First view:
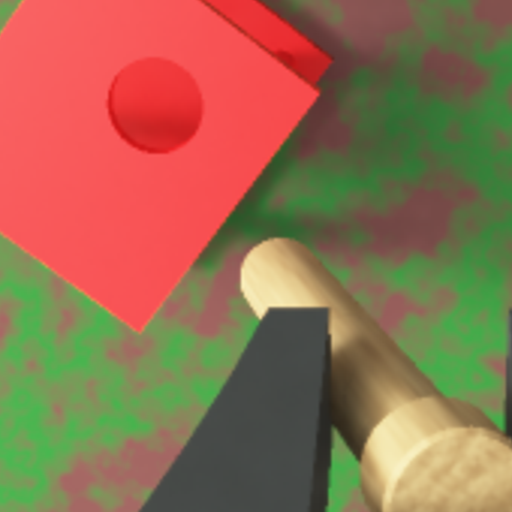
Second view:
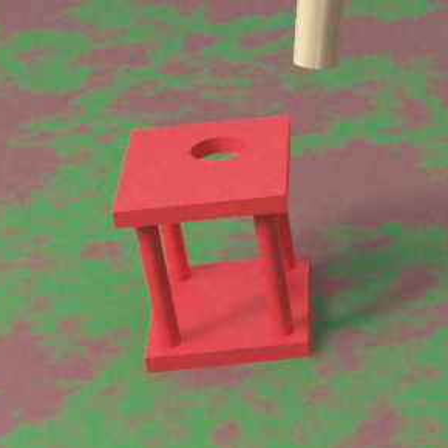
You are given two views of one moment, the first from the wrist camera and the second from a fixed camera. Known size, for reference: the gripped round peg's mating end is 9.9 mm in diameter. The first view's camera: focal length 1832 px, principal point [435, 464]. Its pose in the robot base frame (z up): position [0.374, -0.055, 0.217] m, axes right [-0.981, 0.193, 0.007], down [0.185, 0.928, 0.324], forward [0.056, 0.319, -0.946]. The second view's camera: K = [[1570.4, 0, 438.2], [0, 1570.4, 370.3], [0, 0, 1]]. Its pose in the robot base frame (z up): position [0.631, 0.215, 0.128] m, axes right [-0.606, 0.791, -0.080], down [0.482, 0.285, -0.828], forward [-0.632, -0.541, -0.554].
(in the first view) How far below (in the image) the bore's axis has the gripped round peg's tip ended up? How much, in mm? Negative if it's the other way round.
18.2
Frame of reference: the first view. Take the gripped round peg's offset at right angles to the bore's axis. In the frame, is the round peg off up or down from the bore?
down
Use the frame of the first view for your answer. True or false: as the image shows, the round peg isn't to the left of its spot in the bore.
True
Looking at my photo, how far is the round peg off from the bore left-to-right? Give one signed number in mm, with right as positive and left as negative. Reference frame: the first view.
+17.0 mm
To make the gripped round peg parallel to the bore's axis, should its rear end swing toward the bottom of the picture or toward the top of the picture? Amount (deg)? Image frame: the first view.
0 deg
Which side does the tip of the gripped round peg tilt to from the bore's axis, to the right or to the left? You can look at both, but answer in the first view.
Left
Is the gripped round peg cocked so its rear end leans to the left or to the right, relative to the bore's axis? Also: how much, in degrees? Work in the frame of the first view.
Right, 14 deg
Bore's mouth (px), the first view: [155, 106]
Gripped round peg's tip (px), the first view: [280, 277]
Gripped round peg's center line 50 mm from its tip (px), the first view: [369, 389]
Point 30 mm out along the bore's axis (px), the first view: [119, 142]
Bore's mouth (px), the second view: [217, 148]
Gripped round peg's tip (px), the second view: [316, 63]
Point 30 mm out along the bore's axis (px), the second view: [195, 21]
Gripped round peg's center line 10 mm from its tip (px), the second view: [319, 17]
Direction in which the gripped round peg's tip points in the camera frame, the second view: [-0.10, 0.91, 0.41]
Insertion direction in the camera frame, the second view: [0.08, 0.83, 0.55]
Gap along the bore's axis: 19.3 mm
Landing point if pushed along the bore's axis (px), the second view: [327, 145]
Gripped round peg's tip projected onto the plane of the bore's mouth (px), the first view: [291, 244]
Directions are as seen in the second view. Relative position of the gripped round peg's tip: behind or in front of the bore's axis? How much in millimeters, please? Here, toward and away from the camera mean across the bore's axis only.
In front, 6.1 mm
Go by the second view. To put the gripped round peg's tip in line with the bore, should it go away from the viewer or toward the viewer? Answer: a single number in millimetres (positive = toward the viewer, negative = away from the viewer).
-6.1
